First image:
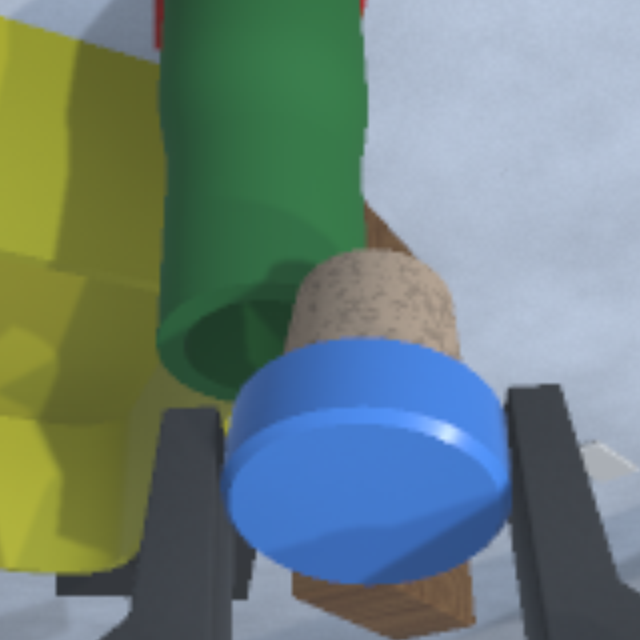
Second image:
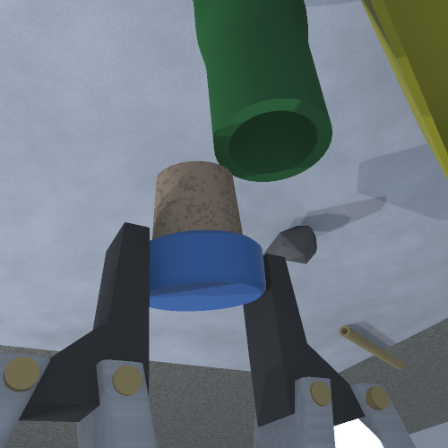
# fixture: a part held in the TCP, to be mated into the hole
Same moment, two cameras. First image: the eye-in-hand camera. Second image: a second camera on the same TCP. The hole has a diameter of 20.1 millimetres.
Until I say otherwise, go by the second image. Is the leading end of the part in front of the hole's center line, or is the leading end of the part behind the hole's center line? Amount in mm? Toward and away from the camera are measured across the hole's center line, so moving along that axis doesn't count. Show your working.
The second image: leading end at (194, 180), hole at (272, 144)
The first image: leading end at (374, 310), hole at (266, 349)
Let g be the gap along the axis, d the offset away from the second image's camera, and s the offset to the right in the second image
s ≈ -18.5 mm
In the second image it looks 4.2 mm out along the axis: 0.74 g + 0.67 d + 0.08 s = 4.2
In the first image it looks -4.3 mm out along the axis: 0.82 g - 0.43 d + 0.37 s = -4.3
Solving: g = 4.8 mm, d = 3.2 mm
Final answer: 3.2 mm behind
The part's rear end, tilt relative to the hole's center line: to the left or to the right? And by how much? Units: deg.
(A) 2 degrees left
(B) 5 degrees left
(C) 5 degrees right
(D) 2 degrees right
A
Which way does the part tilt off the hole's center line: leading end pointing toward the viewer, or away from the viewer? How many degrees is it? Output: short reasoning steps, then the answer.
Leading end at (194, 180)
20 mm back along its center line: (199, 264)
If it were straight, that would be at (199, 256)
The difference has a component of 9.4 px away from the viewer
At about 2.39 px/mm, that's 9.4 / 2.39 = 3.9 mm
Its rear end leans asin(3.9 / 20) = 11° that way, so its leading end points toward the viewer
Final answer: 11 degrees toward
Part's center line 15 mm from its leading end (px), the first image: (370, 411)
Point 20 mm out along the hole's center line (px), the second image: (286, 217)
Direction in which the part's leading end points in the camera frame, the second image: [-0.06, -0.94, 0.34]
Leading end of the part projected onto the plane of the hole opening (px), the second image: (193, 164)
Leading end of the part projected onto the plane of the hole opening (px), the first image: (372, 276)
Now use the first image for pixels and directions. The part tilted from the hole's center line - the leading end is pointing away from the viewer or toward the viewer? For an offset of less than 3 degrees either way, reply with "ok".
Away
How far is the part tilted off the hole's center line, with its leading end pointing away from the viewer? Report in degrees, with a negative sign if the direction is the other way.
10
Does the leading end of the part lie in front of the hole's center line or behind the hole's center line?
In front
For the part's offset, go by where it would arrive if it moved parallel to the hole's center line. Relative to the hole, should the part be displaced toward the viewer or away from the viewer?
Away from the viewer
